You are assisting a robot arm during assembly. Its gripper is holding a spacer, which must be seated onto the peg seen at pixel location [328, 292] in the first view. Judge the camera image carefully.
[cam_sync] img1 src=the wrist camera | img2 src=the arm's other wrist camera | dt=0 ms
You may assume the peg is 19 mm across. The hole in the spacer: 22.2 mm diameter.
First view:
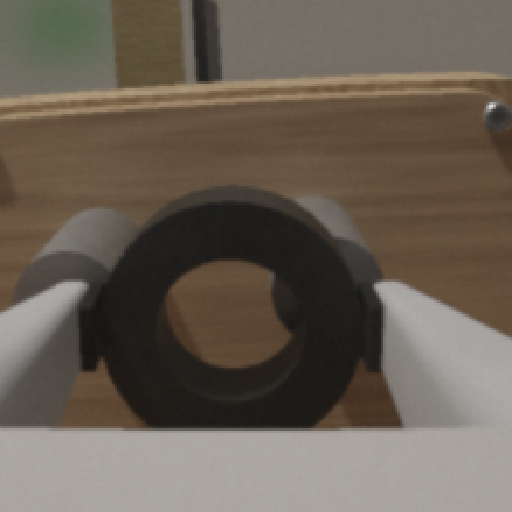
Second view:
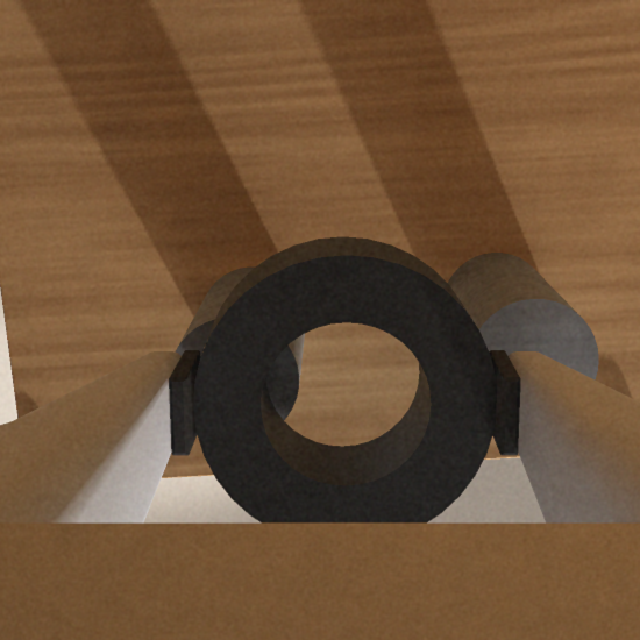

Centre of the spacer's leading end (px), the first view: (233, 304)
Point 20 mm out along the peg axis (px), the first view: (340, 327)
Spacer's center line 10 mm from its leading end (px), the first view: (231, 321)
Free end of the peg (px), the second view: (234, 380)
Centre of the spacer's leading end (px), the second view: (342, 373)
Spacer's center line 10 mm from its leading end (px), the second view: (344, 392)
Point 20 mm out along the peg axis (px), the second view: (220, 422)
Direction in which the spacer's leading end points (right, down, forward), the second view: [-0.03, -0.24, 0.97]
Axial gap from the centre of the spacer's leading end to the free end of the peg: 1.8 mm
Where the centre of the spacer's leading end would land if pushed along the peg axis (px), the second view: (342, 369)
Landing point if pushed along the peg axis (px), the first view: (233, 301)

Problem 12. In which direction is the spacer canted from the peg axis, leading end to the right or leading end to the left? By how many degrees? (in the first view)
Right, 1°

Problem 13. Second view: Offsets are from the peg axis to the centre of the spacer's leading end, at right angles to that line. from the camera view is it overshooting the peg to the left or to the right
to the right

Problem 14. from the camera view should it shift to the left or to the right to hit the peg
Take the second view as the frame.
to the left
